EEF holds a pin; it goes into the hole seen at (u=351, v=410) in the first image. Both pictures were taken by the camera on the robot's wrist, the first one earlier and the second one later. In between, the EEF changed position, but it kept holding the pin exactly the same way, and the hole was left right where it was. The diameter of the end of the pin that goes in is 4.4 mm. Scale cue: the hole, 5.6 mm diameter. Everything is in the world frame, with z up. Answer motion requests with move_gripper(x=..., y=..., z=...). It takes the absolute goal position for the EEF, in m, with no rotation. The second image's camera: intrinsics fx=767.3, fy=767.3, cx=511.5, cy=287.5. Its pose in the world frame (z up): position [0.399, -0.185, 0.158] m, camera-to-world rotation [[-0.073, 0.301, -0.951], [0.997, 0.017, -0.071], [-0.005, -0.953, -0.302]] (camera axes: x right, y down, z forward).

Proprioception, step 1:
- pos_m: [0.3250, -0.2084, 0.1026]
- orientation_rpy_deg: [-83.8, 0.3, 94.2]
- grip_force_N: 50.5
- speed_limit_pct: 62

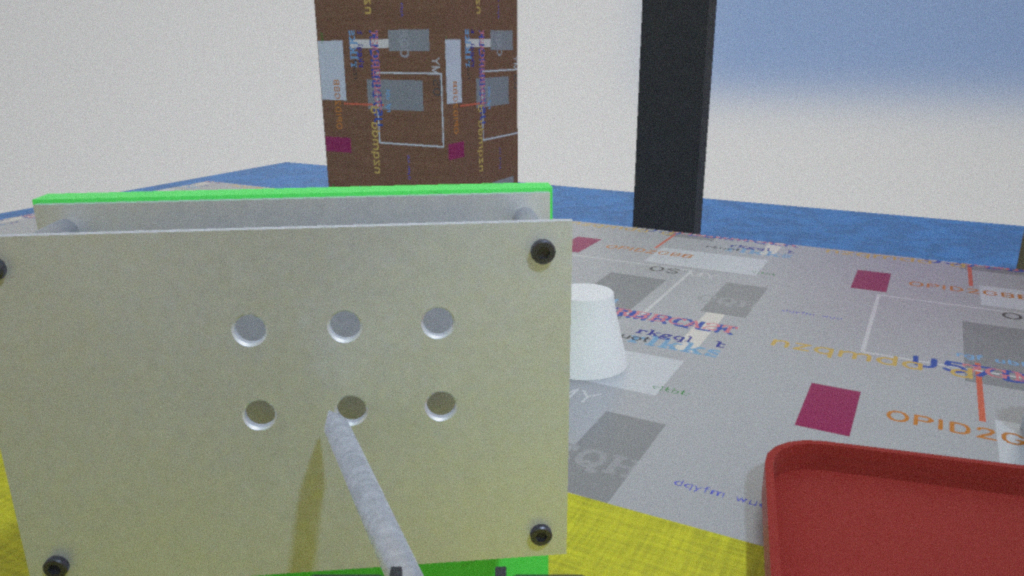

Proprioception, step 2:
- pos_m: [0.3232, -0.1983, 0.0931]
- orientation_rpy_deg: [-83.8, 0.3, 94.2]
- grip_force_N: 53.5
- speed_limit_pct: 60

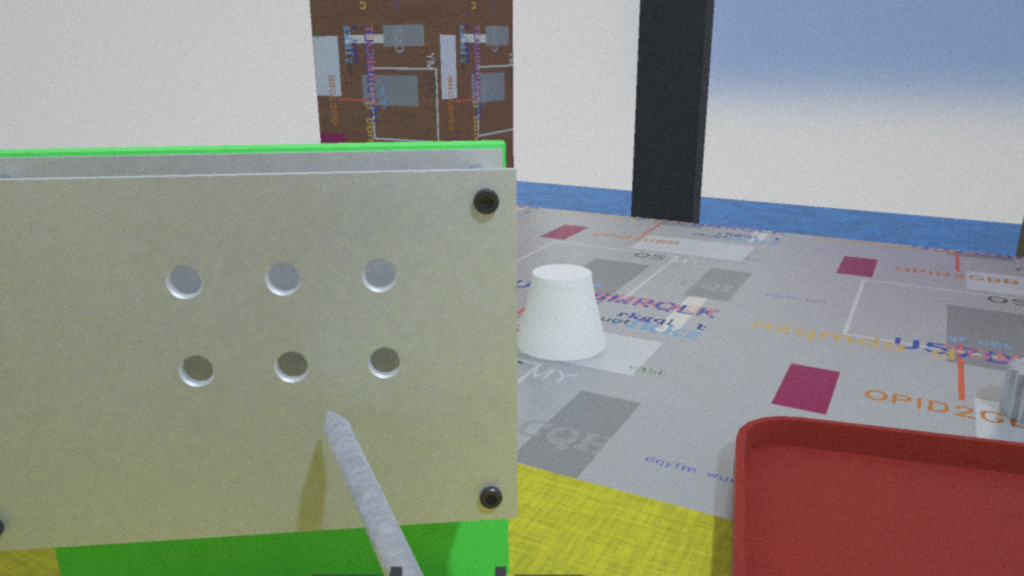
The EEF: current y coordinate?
-0.1983 m
